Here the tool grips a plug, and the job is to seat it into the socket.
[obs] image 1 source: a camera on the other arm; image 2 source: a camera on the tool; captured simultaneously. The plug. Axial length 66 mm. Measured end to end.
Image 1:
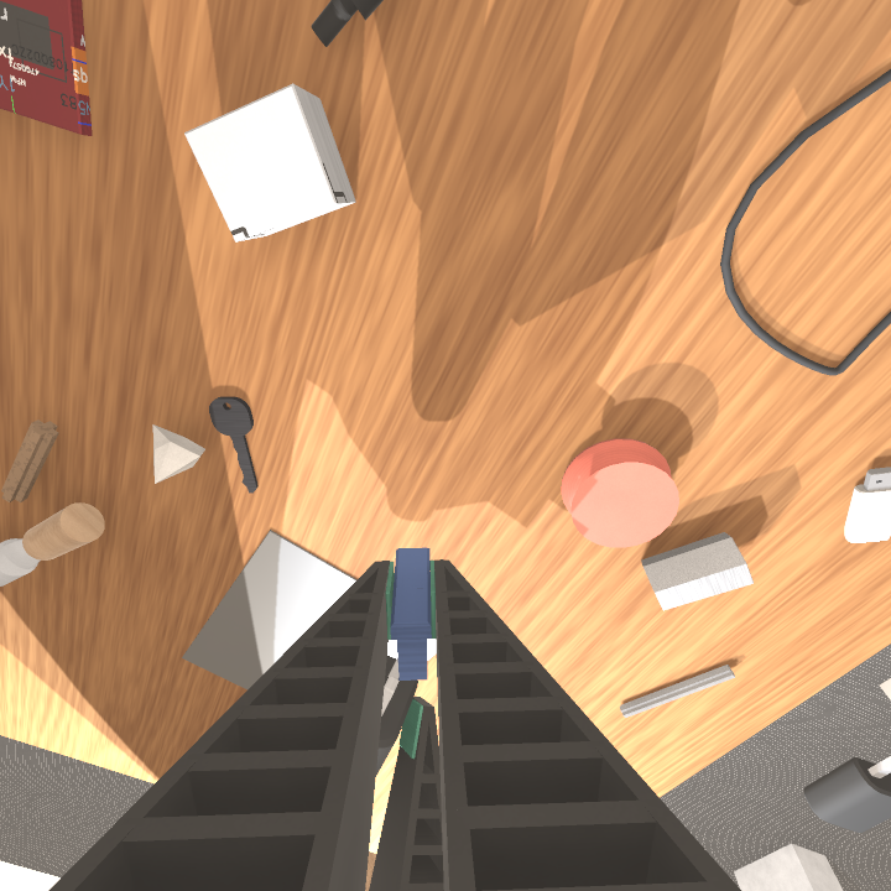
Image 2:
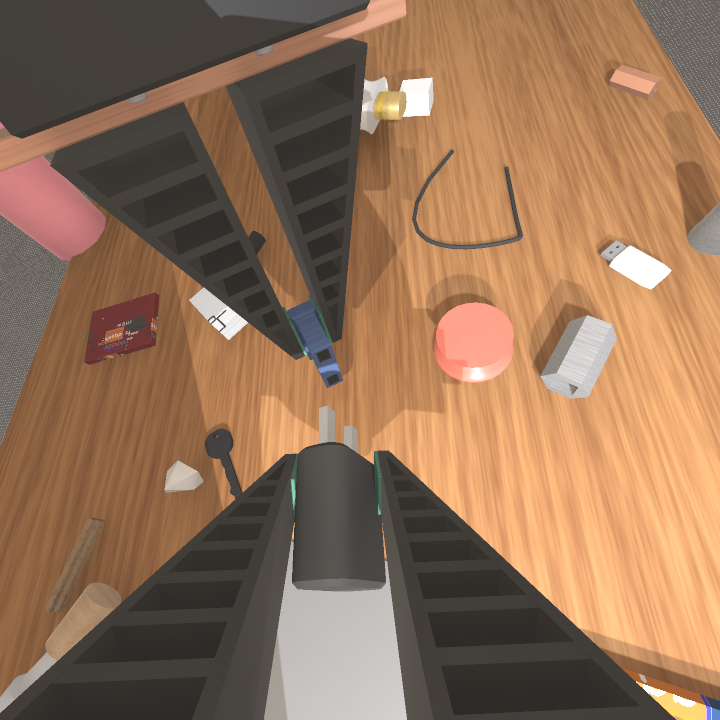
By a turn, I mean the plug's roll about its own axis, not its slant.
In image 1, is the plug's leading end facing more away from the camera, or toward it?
toward
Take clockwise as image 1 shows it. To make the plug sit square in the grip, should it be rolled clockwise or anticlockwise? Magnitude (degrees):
anticlockwise, 26°
